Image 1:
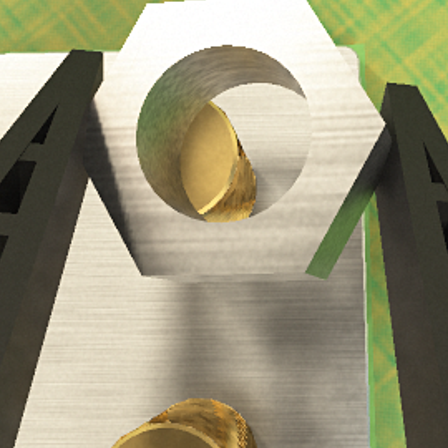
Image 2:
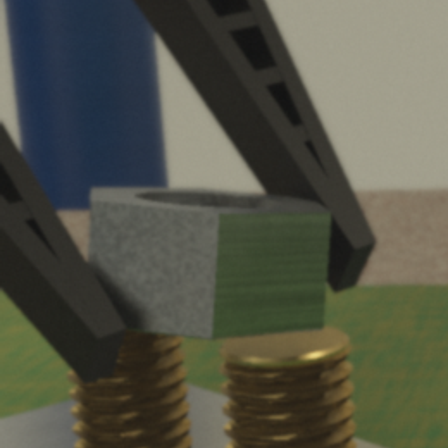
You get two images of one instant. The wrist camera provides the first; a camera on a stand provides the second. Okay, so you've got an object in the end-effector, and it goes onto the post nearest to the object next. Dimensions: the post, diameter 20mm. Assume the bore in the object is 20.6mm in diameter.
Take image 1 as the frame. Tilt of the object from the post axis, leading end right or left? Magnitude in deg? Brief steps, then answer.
Leading end at [255, 158]
10 mm back along its center line: [237, 144]
If it were straight, that would be at [249, 144]
The difference has a component of 12.4 px left
At about 8.25 px/mm, that's 12.4 / 8.25 = 1.5 mm
Its back end leans asin(1.5 / 10) = 9° that way, so its leading end points right
=> right, 9°

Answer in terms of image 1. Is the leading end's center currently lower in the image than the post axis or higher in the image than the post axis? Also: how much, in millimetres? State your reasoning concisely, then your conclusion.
Leading end at [255, 158], post at [168, 153]
Gap along the axis ≈ 6.2 mm
Pushed straight on, it lands at [258, 166]
Its miss has a component of 13.1 px down in the image
Scale that way ≈ 7.09 px/mm
Offset = 13.1 / 7.09 = 1.8 mm
=> lower, 1.8 mm
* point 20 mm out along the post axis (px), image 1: [141, 123]
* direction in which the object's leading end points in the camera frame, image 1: [0.19, 0.19, 0.96]
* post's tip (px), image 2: [284, 340]
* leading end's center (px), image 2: [202, 316]
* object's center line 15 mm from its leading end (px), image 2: [208, 213]
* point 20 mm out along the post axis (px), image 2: [275, 210]
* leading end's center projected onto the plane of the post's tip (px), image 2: [205, 357]

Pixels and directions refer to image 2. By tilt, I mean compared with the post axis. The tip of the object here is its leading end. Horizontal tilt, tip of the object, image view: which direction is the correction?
Right

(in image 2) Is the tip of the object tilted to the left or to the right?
The tip is tilted to the left.
